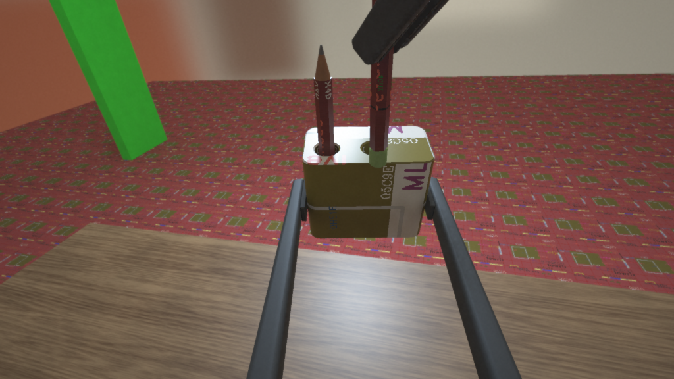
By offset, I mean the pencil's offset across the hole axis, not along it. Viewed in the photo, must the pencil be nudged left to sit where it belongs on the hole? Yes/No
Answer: Yes

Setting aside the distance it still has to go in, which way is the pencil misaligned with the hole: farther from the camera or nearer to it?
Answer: Nearer

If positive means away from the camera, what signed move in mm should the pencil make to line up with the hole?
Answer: +12.7 mm

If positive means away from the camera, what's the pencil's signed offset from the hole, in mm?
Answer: -12.7 mm

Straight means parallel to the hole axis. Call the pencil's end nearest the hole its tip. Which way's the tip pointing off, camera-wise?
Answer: Away from the camera.

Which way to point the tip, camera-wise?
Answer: Toward the camera.

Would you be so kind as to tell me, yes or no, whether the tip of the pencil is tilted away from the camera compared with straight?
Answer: Yes
